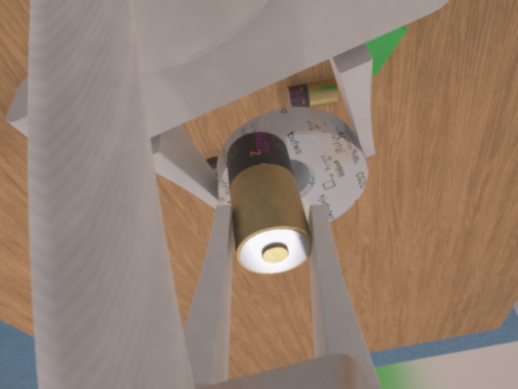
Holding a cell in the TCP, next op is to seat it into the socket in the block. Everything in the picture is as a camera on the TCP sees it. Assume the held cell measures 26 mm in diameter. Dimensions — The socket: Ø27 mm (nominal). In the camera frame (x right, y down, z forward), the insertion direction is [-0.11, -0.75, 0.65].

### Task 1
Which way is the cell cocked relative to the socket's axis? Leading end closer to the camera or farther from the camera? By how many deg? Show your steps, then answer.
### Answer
If it were straight, the cell would be seen about 44° from end-on
It's seen about 40° from end-on
Its rear end leans 44 - 40 = 4° closer to the camera, so its leading end points farther from the camera
Answer: farther, 4°
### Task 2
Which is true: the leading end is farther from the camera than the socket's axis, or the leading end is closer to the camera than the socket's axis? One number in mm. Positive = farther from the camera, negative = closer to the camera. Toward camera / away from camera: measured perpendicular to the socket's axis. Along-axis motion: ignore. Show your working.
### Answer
Leading end at [257, 156], socket at [282, 183]
Gap along the axis ≈ 0.9 mm
Pushed straight in, it lands at [256, 155]
Its miss has a component of 32.2 px closer to the camera
Scale that way ≈ 1.58 px/mm
Offset = 32.2 / 1.58 = 20.4 mm
Answer: -20.4
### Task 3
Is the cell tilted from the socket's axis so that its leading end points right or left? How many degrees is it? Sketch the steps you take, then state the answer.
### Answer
Leading end at [257, 156]
50 mm back along its center line: [275, 252]
If it were straight, that would be at [273, 258]
The difference has a component of 3.2 px right
At about 2.99 px/mm, that's 3.2 / 2.99 = 1.1 mm
Its rear end leans asin(1.1 / 50) = 1° that way, so its leading end points left
Answer: left, 1°
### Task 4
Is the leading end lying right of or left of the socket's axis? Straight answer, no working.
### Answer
left
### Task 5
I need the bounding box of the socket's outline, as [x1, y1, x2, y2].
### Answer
[253, 162, 311, 202]
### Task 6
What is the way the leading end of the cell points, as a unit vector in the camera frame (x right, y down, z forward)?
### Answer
[-0.12, -0.70, 0.70]
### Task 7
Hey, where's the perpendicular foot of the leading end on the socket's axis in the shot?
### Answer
[282, 184]
